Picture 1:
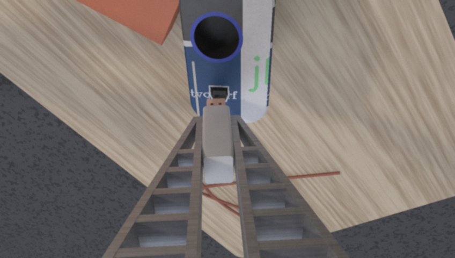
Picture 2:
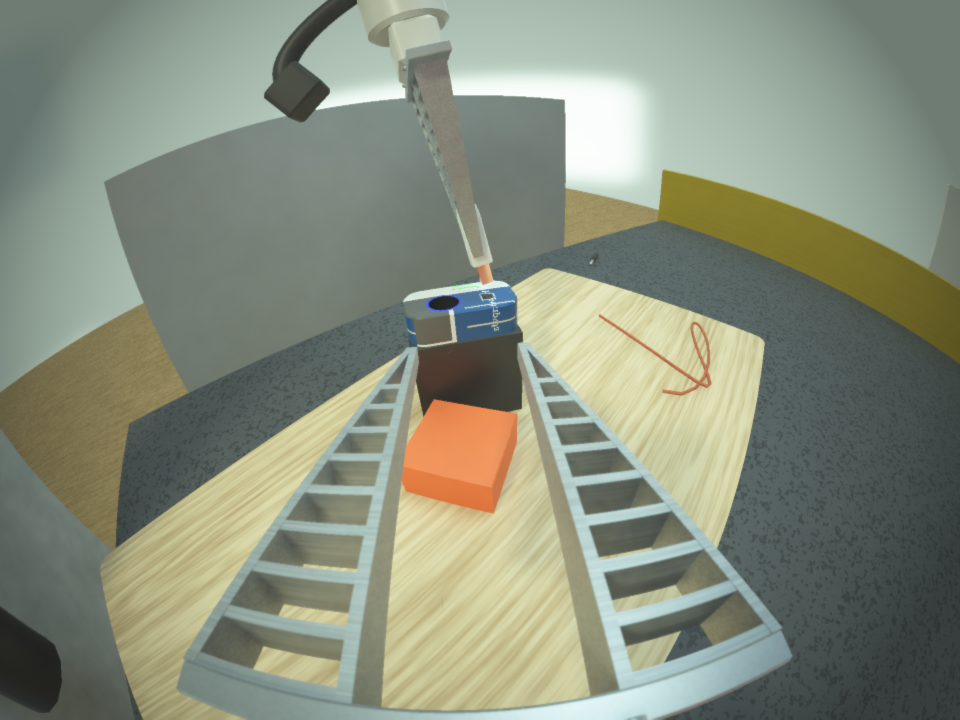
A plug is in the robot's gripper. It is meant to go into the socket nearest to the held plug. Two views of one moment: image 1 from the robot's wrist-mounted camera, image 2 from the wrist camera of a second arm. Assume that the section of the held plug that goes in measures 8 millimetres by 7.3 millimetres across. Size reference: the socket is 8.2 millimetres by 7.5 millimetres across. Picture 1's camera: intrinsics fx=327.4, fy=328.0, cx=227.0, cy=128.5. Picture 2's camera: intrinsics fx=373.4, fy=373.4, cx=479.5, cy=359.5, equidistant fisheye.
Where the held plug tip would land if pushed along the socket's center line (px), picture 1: (219, 93)
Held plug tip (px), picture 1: (216, 105)
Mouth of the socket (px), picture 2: (487, 296)
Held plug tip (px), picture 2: (486, 282)
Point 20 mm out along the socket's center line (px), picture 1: (212, 120)
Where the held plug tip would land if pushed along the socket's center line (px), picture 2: (487, 296)
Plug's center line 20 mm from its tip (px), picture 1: (217, 127)
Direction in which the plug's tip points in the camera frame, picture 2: [0.26, 0.85, 0.46]
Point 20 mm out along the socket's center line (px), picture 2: (486, 266)
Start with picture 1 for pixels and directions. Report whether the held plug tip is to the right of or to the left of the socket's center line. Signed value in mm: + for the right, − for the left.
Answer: -0.1
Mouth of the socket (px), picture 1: (219, 93)
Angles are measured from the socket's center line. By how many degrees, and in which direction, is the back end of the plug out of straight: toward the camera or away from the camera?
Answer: 12°, toward the camera
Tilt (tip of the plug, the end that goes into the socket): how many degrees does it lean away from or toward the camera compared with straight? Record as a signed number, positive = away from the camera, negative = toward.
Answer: 12°
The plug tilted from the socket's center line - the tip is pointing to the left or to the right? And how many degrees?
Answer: 7 deg left
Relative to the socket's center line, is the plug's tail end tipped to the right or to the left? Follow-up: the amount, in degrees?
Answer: 7 deg right
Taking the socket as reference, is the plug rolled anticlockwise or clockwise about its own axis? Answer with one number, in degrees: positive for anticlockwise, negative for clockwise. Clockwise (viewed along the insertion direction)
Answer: 0
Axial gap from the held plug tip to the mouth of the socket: 9.7 mm
